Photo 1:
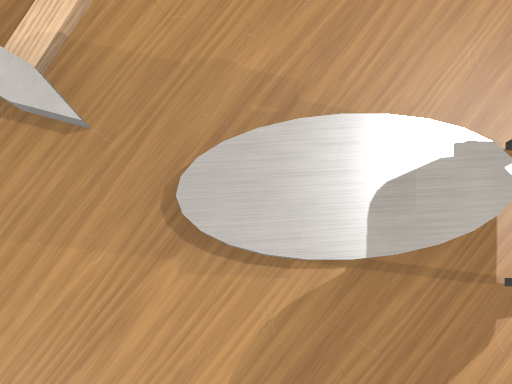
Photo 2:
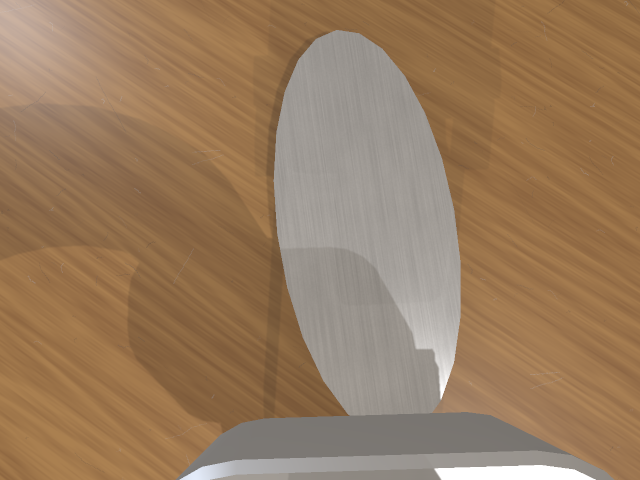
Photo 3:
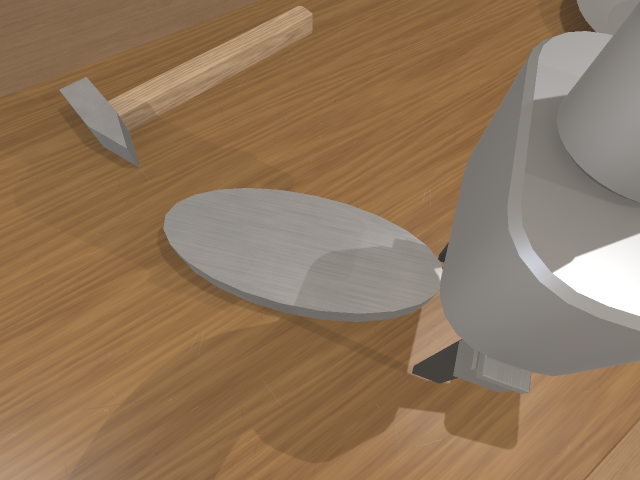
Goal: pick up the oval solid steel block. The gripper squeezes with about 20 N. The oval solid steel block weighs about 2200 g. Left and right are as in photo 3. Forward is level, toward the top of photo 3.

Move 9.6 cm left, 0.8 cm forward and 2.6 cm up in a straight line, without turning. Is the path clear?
No
